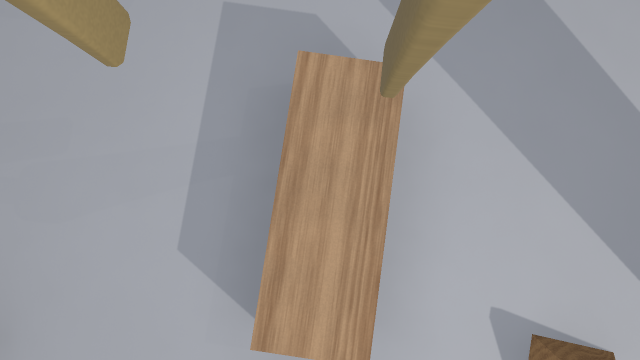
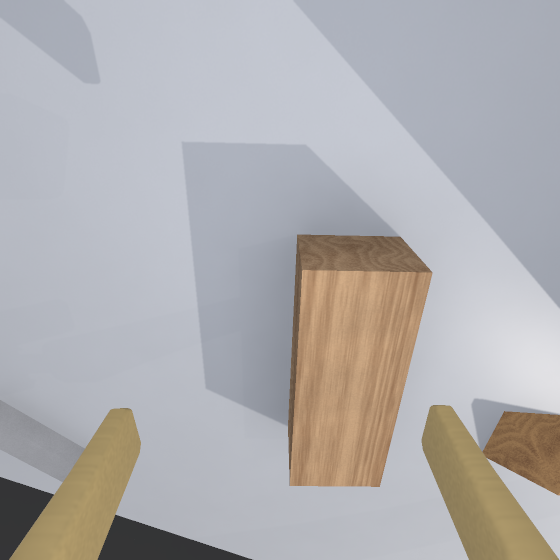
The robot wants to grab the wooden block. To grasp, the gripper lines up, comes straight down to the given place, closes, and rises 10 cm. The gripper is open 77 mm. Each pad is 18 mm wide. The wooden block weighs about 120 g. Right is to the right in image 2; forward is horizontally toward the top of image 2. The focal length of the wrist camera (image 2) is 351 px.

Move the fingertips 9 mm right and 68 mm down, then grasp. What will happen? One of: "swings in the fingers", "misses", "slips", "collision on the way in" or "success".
collision on the way in

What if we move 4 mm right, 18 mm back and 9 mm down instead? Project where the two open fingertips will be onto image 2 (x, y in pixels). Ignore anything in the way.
(171, 443) and (418, 440)

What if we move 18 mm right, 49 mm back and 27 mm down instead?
(230, 456) and (423, 454)

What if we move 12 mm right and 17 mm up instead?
(166, 489) and (507, 485)

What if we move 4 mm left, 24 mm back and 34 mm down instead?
(170, 398) and (371, 396)
